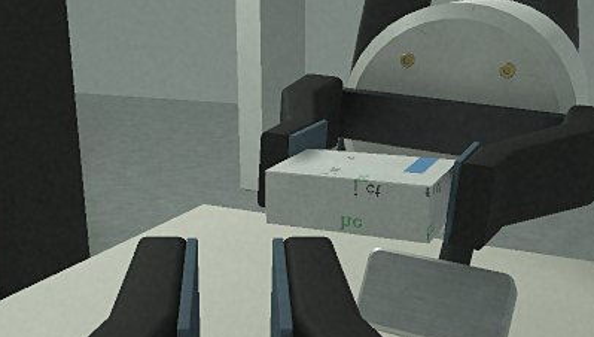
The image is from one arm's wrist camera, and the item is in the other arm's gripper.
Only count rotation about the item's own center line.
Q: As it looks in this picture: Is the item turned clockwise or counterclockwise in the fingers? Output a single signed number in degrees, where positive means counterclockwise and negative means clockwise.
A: 4.6
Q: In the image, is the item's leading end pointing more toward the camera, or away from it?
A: toward
